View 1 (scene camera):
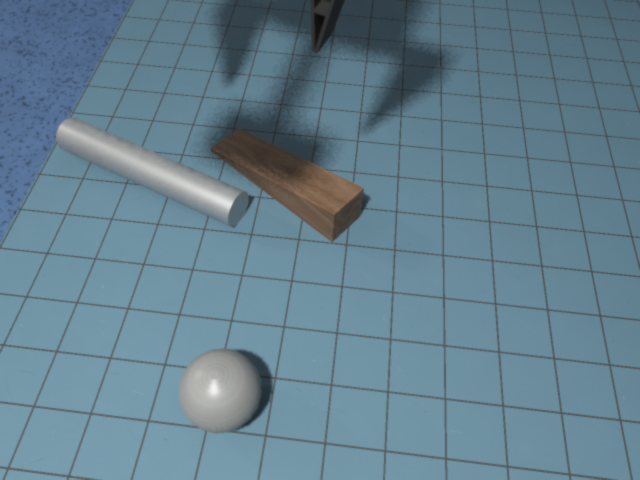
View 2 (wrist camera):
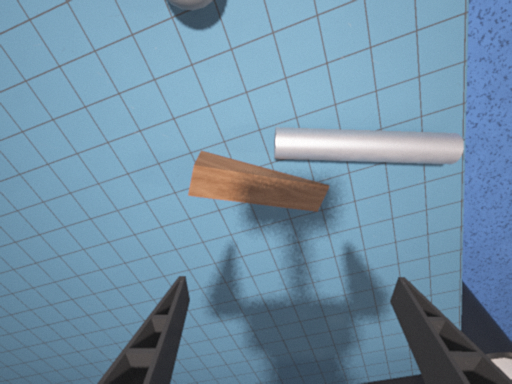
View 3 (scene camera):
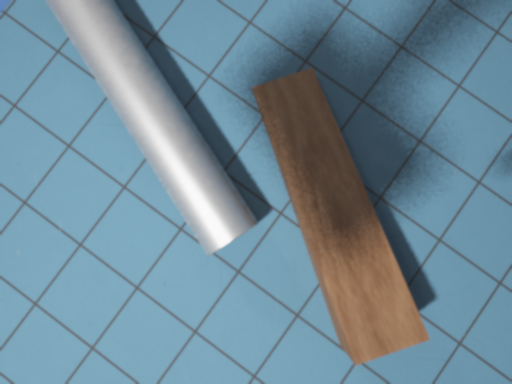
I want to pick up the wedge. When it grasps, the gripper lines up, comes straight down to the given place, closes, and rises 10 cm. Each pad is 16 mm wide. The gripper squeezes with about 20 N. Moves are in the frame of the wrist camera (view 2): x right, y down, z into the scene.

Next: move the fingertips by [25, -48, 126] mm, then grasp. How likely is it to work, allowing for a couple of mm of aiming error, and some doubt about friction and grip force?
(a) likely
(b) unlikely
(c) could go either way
b

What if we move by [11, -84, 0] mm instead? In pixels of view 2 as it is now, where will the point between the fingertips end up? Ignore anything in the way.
[314, 102]

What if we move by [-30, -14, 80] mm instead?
[236, 232]

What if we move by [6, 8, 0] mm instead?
[303, 307]

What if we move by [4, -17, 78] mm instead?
[283, 228]

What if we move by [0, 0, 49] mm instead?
[280, 262]

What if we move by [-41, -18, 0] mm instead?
[200, 248]

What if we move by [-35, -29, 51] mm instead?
[225, 215]

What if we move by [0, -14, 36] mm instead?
[282, 243]
